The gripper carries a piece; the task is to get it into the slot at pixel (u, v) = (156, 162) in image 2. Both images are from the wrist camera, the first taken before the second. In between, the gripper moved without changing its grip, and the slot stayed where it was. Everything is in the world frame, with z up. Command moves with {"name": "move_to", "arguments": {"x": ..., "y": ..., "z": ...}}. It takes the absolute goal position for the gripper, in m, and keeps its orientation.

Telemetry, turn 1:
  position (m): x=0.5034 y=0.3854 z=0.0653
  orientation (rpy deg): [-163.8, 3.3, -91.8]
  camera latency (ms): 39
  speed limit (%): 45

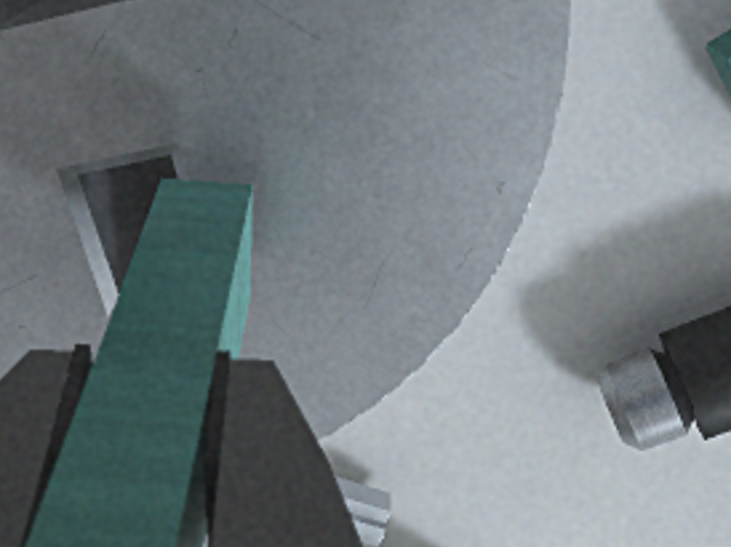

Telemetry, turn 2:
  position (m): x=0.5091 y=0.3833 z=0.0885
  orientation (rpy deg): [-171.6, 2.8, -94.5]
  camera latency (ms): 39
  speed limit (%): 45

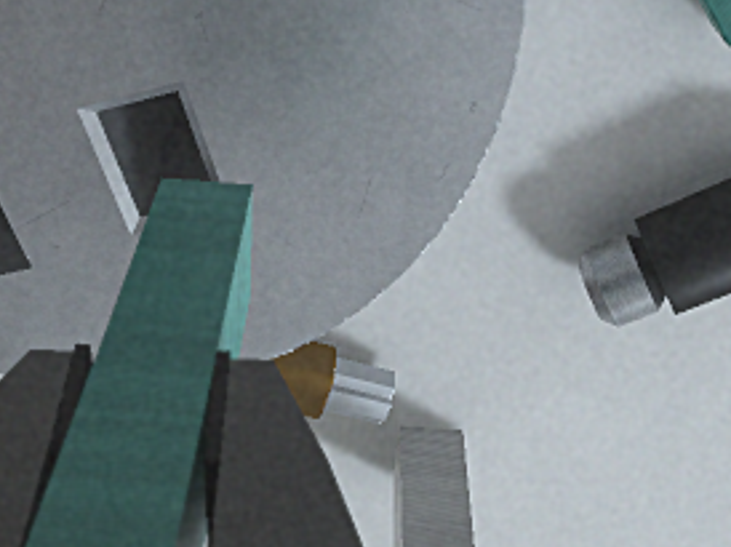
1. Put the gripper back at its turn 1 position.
{"name": "move_to", "arguments": {"x": 0.5034, "y": 0.3854, "z": 0.0653}}

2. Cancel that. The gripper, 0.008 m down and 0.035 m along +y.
{"name": "move_to", "arguments": {"x": 0.5091, "y": 0.4183, "z": 0.0805}}

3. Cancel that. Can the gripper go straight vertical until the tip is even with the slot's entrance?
{"name": "move_to", "arguments": {"x": 0.5091, "y": 0.3833, "z": 0.0575}}
